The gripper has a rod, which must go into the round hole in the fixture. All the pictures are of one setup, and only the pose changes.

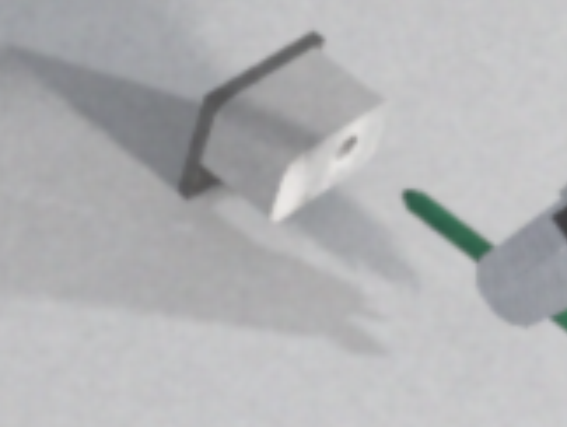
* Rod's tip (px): (404, 192)
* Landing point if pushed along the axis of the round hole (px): (346, 148)

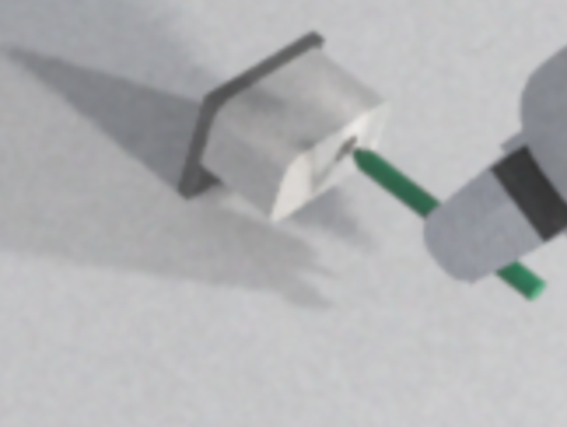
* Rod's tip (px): (354, 151)
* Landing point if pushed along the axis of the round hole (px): (348, 146)

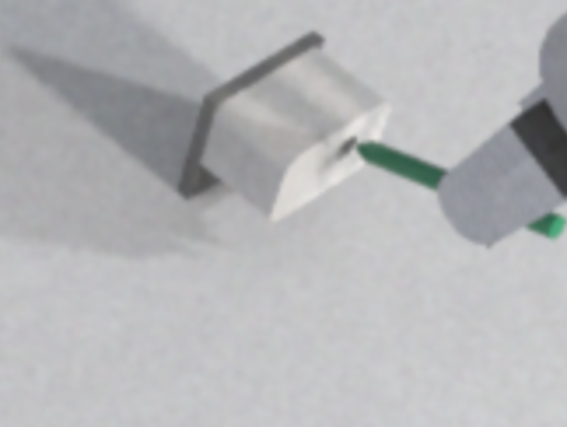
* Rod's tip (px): (358, 146)
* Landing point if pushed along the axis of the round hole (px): (351, 140)

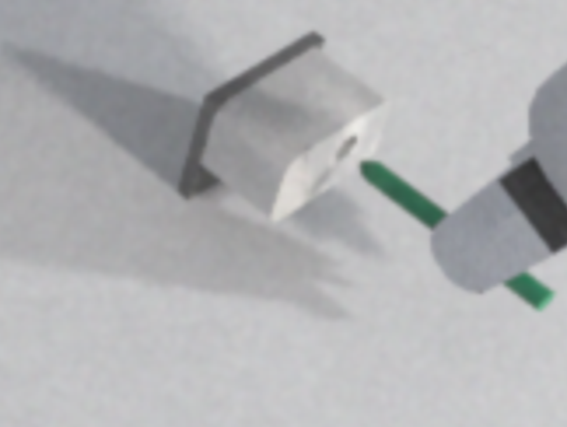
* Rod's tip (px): (361, 162)
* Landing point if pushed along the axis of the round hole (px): (346, 151)

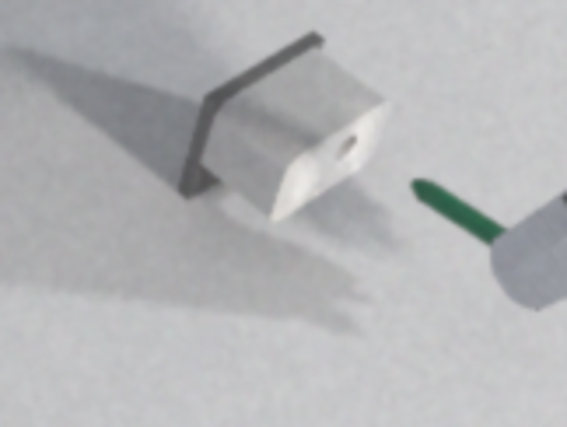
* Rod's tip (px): (412, 182)
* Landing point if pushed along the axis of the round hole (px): (355, 139)
